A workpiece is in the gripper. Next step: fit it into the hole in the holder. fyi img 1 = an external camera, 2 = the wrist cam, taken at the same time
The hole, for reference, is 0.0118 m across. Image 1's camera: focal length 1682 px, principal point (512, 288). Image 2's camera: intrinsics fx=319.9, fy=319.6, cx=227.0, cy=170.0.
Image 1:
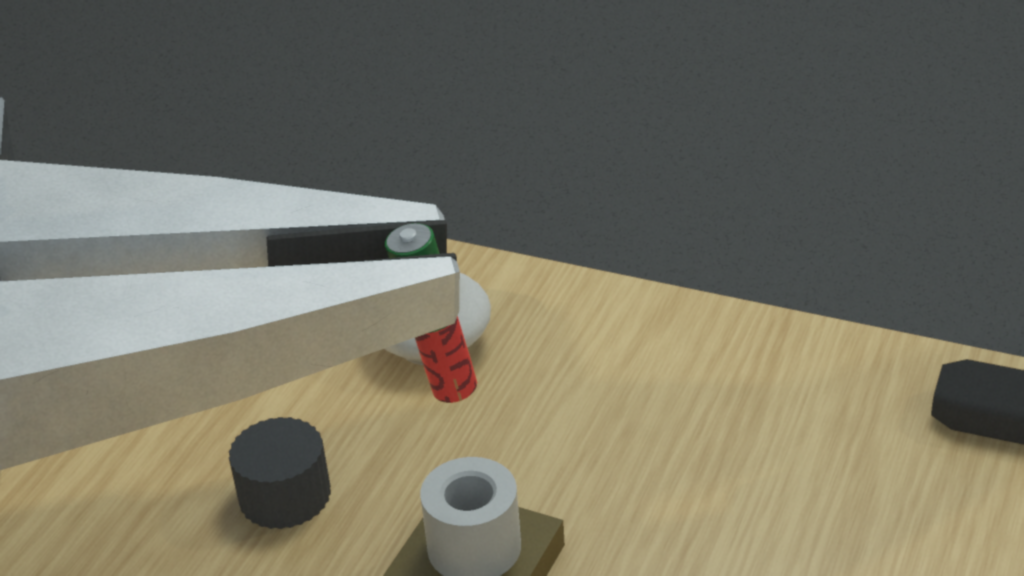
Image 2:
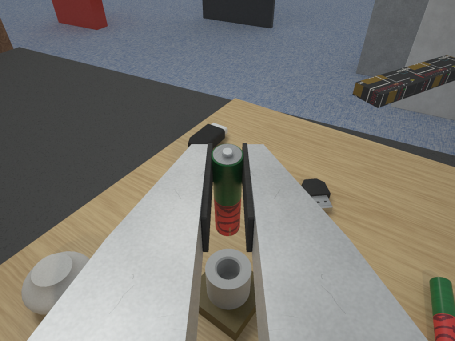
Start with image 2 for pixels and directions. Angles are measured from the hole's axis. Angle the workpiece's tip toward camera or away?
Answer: toward
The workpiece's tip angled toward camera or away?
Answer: away
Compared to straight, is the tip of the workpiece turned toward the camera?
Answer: No
